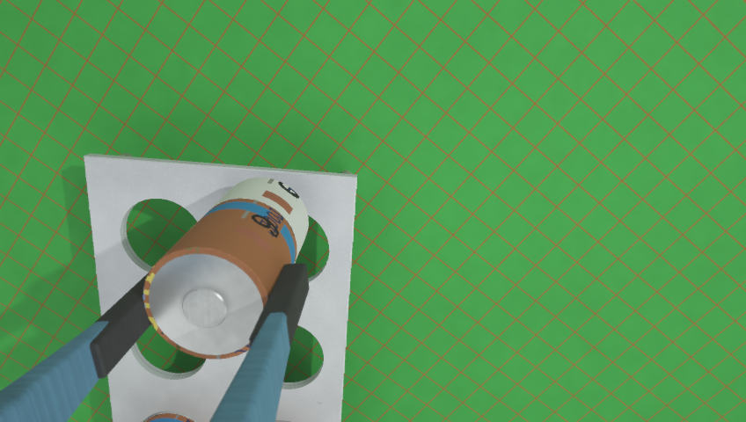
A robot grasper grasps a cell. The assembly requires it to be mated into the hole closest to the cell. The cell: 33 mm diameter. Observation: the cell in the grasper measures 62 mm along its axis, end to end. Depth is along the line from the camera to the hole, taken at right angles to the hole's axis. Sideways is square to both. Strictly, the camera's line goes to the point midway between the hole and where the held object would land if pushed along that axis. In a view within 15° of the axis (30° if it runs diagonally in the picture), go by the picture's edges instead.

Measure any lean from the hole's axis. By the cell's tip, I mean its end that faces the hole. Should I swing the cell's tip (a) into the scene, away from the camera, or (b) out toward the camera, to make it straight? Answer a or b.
a
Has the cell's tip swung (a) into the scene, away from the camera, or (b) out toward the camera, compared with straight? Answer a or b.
b
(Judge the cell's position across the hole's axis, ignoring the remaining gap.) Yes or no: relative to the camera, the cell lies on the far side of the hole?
No
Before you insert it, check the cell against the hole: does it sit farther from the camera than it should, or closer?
Closer
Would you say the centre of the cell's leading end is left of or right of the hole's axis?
Left
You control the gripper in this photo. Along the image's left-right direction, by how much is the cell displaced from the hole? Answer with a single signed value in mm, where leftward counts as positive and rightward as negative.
+13.1 mm
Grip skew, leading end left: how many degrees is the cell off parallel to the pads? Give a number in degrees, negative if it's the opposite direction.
-1
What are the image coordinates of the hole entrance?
(287, 248)
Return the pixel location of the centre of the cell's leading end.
(264, 219)
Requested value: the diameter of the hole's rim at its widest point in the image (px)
85 px
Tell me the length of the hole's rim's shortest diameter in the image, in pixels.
76 px
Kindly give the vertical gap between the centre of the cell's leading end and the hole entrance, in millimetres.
12.4 mm
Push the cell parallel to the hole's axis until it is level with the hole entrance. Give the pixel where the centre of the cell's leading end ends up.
(272, 209)
